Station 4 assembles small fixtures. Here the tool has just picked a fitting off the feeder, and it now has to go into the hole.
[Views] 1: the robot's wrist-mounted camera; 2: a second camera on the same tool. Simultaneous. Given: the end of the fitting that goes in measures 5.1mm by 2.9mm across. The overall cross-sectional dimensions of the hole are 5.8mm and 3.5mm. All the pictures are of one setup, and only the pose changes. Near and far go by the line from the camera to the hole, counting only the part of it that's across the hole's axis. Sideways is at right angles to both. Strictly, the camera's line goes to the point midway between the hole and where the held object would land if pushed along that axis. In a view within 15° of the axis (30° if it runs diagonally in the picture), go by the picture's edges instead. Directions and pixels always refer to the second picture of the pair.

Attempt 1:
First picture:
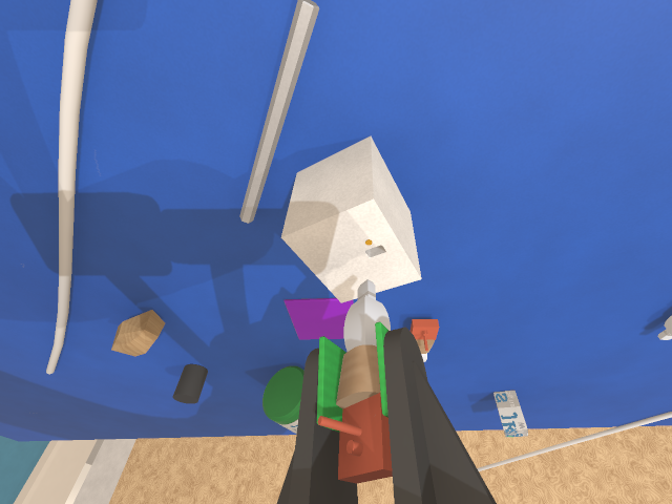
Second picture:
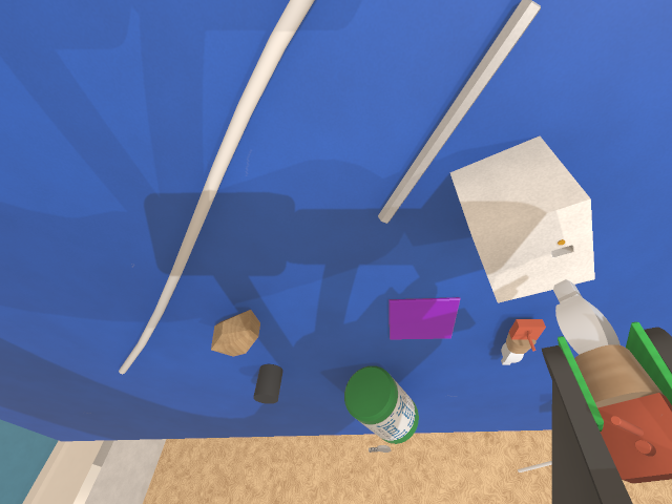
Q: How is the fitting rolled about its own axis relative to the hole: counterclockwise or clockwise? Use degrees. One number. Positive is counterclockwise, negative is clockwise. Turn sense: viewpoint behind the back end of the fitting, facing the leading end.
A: +24
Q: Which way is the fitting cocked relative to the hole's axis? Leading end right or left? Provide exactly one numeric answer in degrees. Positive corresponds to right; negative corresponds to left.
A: 0
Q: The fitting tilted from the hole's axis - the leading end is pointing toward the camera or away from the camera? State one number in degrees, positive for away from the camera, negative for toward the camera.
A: 0
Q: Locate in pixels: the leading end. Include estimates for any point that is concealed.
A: (561, 283)
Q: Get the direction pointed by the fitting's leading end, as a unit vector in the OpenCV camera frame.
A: [0.05, -0.71, 0.70]

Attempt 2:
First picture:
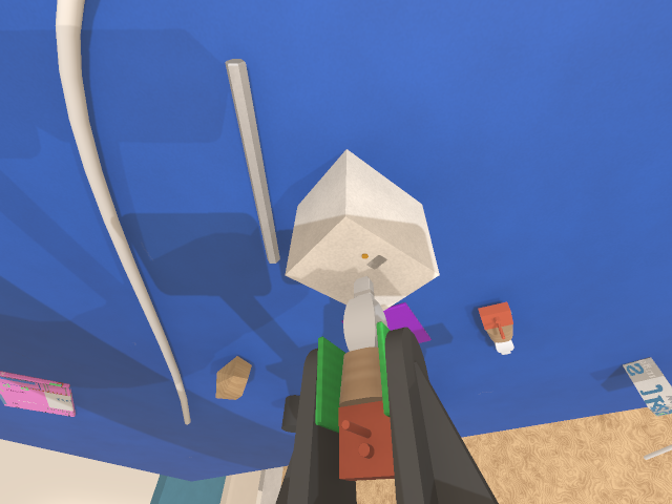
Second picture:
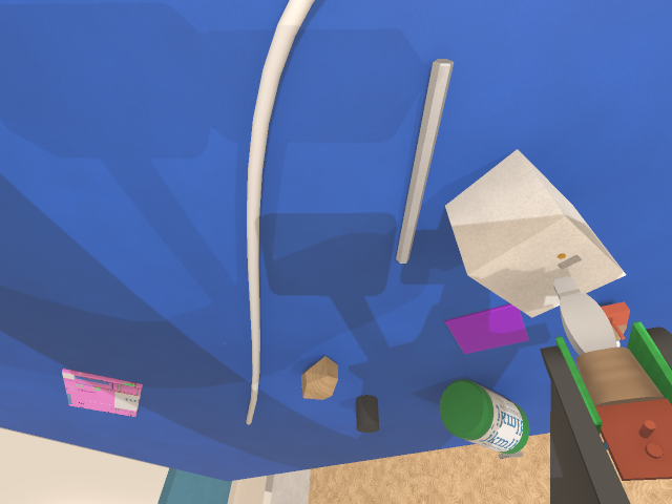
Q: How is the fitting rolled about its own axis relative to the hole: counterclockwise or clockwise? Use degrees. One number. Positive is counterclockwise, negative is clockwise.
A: -23
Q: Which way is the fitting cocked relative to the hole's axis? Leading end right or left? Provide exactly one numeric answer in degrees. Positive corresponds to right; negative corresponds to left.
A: +2
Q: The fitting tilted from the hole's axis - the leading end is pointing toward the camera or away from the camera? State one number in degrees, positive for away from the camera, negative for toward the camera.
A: -5
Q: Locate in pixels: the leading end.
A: (561, 279)
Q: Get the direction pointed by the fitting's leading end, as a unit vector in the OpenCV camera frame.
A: [0.00, -0.77, 0.63]

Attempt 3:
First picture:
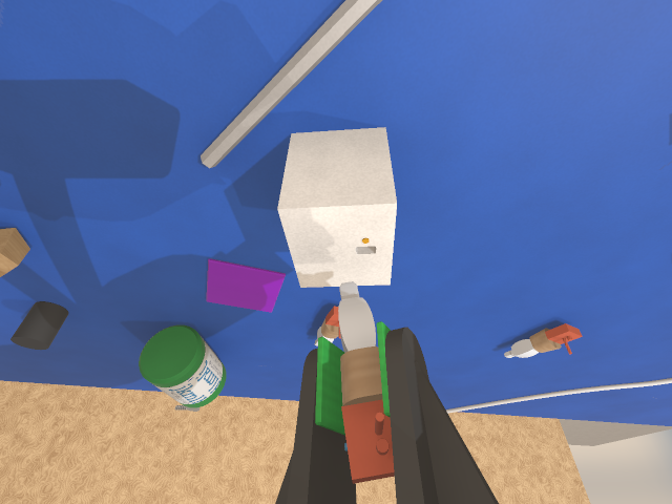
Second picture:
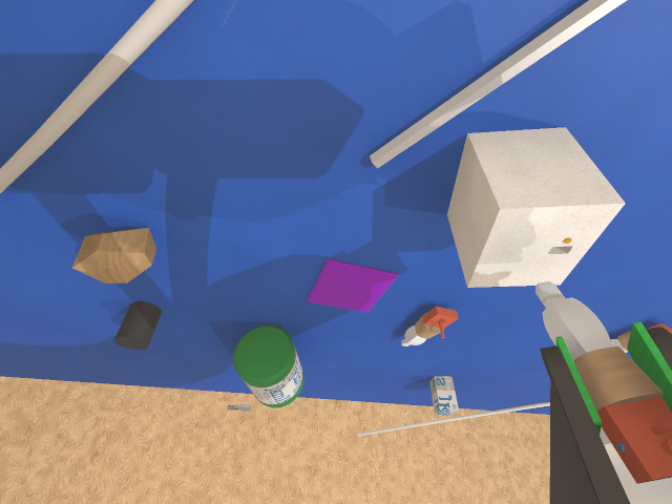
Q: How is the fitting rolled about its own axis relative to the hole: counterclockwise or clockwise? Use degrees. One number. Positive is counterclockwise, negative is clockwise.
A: -1
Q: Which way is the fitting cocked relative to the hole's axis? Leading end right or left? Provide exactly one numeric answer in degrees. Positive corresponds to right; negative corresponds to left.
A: -9
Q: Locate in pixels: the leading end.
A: (542, 284)
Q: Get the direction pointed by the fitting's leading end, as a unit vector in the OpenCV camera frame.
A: [-0.14, -0.72, 0.67]

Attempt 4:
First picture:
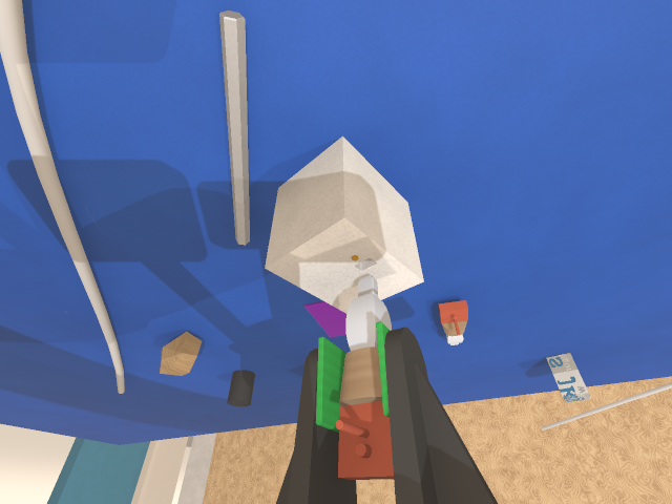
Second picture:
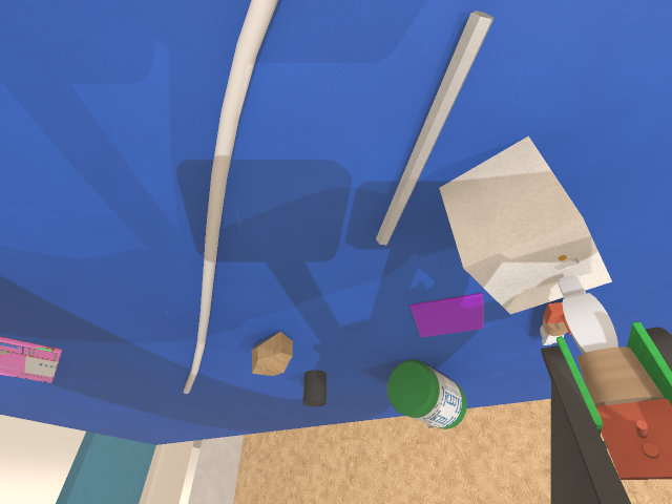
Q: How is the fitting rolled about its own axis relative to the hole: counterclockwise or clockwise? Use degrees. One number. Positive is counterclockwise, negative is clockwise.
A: -6
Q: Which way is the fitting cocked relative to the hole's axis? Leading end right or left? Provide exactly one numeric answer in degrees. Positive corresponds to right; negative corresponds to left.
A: +2
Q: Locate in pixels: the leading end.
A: (566, 278)
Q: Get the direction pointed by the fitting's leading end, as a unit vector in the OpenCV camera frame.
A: [0.03, -0.78, 0.62]

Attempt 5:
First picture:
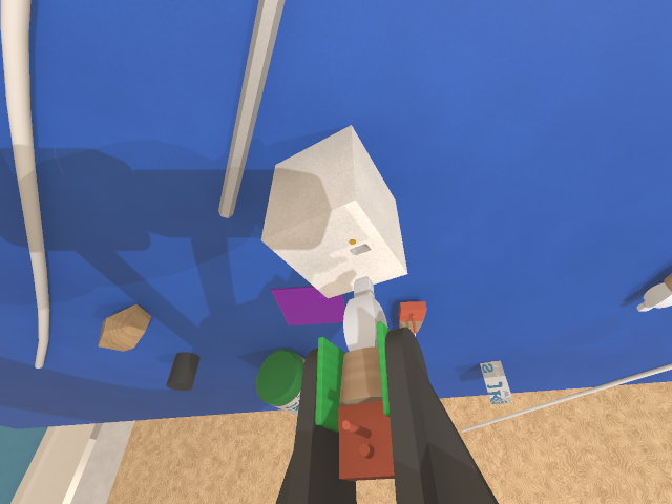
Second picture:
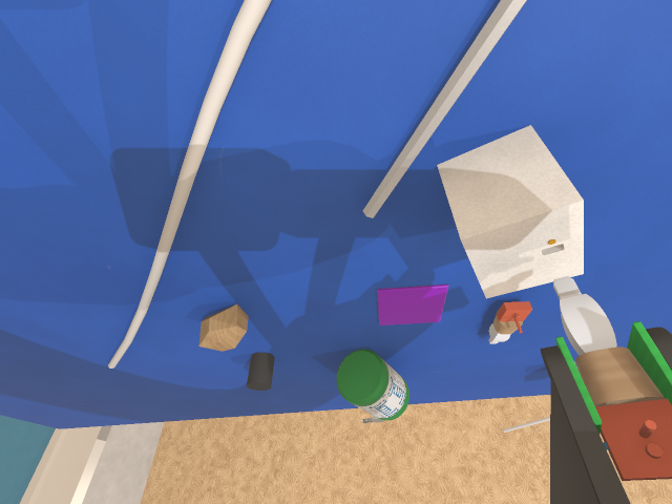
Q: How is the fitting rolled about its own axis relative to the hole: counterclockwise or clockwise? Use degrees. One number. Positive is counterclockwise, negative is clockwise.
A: 0
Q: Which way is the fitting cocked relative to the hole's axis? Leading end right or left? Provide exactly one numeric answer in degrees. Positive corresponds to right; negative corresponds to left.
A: 0
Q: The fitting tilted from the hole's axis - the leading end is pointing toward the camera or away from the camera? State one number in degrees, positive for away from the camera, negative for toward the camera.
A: 0
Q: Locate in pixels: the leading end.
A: (561, 279)
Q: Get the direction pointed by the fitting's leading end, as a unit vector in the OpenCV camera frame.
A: [0.00, -0.77, 0.63]

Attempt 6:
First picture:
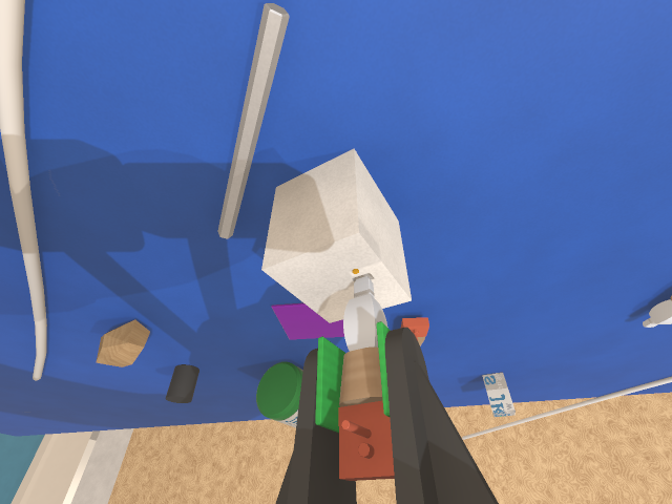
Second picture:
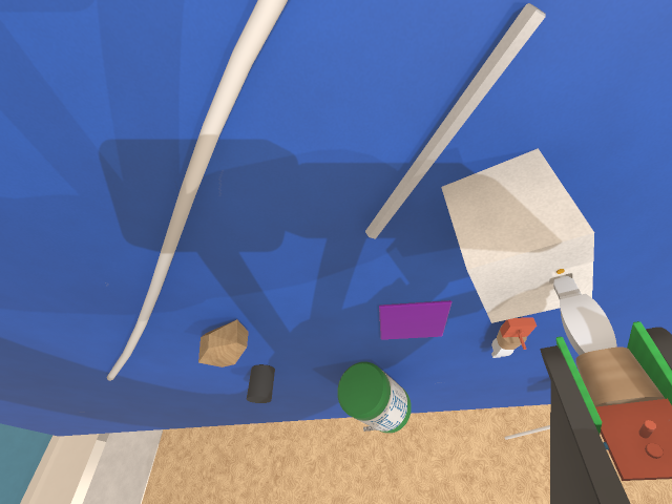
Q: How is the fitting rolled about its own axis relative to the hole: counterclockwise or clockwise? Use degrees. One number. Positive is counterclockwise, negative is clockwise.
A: 0
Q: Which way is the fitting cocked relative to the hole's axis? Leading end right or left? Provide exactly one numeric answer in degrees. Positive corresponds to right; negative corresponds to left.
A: 0
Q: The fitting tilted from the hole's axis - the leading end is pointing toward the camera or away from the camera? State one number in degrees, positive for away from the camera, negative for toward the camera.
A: 0
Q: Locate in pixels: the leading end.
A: (561, 279)
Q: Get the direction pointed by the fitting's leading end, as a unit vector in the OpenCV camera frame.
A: [0.00, -0.77, 0.63]
